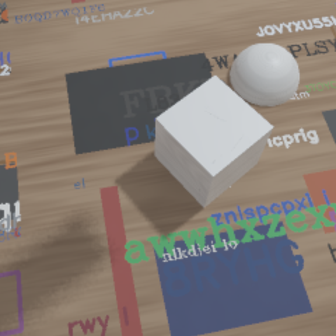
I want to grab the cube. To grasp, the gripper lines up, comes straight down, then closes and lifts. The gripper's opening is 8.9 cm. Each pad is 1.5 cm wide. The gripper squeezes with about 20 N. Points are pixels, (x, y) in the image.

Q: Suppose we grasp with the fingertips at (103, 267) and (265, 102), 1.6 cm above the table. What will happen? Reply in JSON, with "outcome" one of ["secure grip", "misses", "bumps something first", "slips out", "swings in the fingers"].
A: {"outcome": "secure grip"}
